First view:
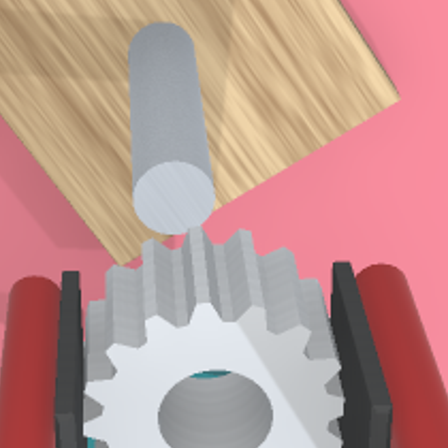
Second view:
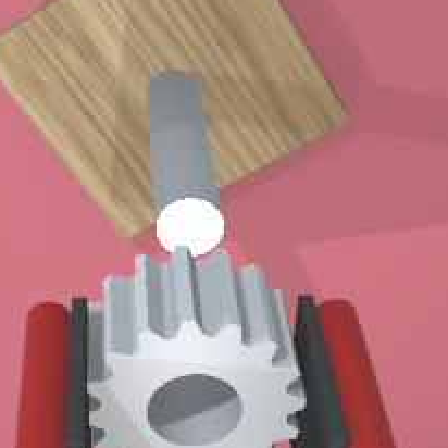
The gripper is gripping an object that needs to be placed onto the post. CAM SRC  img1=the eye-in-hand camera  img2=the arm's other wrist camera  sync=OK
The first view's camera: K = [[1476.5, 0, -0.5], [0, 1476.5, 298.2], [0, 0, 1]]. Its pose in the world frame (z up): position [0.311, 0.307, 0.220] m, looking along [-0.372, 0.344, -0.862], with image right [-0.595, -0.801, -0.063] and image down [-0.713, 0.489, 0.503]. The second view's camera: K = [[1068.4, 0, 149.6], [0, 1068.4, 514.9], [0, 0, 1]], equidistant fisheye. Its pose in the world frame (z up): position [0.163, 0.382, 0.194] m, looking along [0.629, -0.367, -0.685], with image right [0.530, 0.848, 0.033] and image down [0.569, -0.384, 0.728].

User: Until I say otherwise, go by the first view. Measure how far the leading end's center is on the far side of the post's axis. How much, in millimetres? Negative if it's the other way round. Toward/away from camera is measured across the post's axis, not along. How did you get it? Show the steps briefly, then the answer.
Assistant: The first view: leading end at (206, 334), post at (173, 198)
The second view: leading end at (186, 331), post at (190, 227)
Let g be the gap along the axis, d the offset away from the first view's camera, and s the offset to the right in the first view
s ≈ 2.1 mm
In the first view it looks 14.8 mm out along the axis: 0.45 g + 0.9 d - 0.01 s = 14.8
In the second view it looks 13.0 mm out along the axis: 0.52 g - 0.85 d - 0.05 s = 13.0
Solving: g = 28.7 mm, d = 2.1 mm
Answer: 2.1

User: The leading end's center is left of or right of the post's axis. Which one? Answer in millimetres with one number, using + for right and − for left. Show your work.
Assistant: Leading end at (206, 334), post at (173, 198)
Gap along the axis ≈ 28.8 mm
Pushed straight on, it lands at (192, 213)
Its miss has a component of 17.5 px right
Scale that way ≈ 8.18 px/mm
Offset = 17.5 / 8.18 = 2.1 mm
Answer: 2.1
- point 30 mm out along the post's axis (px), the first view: (184, 324)
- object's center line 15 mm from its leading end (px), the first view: (214, 415)
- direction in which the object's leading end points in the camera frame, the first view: [0.06, -0.50, 0.86]
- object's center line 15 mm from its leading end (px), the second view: (194, 408)
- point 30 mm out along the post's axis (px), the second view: (204, 349)
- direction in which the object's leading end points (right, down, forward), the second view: [-0.03, -0.73, 0.69]
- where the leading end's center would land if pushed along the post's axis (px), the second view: (175, 216)
